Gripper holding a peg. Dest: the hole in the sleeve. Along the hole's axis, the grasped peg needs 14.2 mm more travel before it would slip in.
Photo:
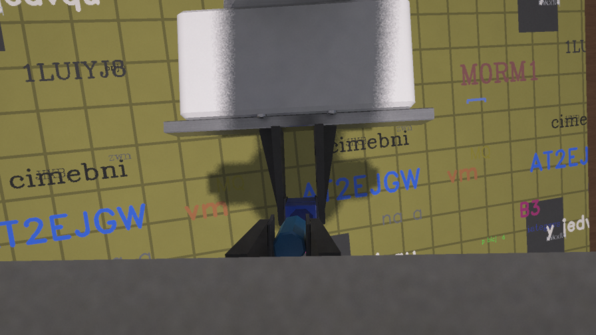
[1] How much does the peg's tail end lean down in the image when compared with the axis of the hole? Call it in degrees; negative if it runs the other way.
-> -1
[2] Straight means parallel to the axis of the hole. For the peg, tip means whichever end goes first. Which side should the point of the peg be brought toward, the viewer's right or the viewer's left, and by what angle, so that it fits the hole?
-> The viewer's left, 2°
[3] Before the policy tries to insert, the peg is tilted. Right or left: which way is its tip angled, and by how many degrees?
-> Right, 2 degrees
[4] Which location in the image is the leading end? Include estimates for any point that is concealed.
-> (294, 228)
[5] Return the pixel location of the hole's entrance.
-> (301, 220)
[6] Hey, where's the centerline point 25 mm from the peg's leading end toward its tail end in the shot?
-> (289, 246)
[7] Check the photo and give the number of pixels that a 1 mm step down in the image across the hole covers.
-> 2.1
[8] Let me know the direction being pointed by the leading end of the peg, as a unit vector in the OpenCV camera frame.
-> [0.06, -0.04, 1.00]
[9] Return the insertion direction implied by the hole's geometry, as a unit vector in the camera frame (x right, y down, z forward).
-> [0.03, -0.06, 1.00]
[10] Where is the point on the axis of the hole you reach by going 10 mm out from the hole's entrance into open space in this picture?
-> (300, 226)
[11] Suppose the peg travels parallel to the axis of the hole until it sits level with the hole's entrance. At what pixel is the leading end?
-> (295, 220)
